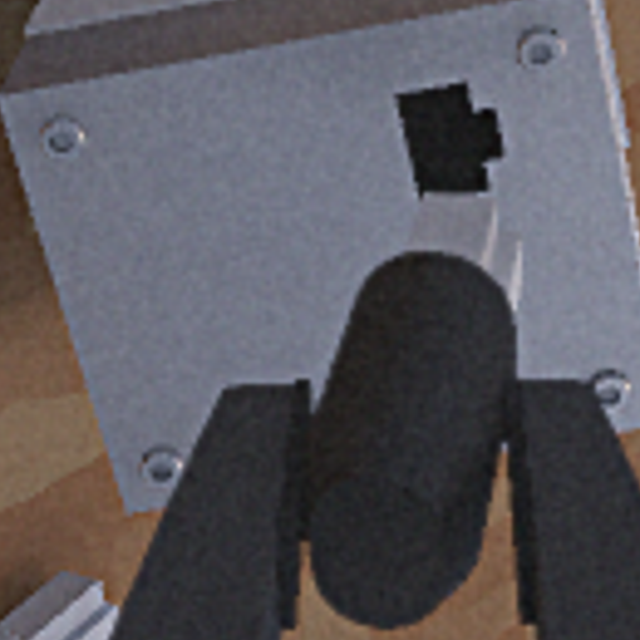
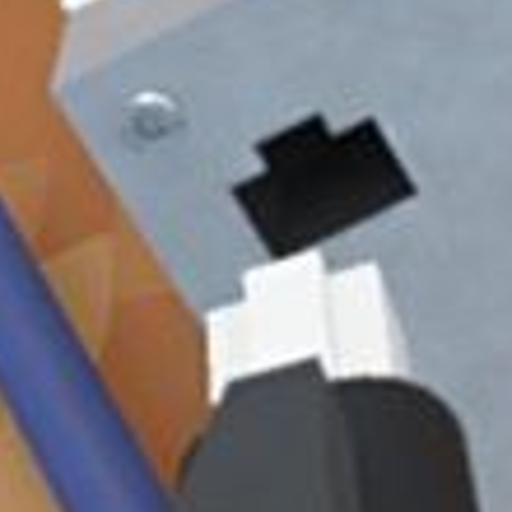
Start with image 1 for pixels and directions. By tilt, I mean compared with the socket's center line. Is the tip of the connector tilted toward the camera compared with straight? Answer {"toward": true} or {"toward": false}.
{"toward": true}

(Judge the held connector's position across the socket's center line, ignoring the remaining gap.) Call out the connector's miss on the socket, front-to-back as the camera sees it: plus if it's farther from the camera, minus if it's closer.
-0.7 mm

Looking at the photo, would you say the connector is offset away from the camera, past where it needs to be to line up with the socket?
No

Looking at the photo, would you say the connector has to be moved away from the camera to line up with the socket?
Yes

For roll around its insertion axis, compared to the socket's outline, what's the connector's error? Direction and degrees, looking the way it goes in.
Clockwise 11°

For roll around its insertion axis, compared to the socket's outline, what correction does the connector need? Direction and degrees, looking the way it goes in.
Counterclockwise 11°

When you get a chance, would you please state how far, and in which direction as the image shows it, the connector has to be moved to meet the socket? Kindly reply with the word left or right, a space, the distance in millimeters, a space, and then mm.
left 1.8 mm

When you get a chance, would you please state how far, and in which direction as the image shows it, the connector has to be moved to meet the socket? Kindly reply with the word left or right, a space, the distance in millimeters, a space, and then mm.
left 1.8 mm

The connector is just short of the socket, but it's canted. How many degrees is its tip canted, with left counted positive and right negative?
-8°

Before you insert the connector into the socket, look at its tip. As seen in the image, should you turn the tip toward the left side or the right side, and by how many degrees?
The left side, 8 degrees

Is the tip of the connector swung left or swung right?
It's swung right.
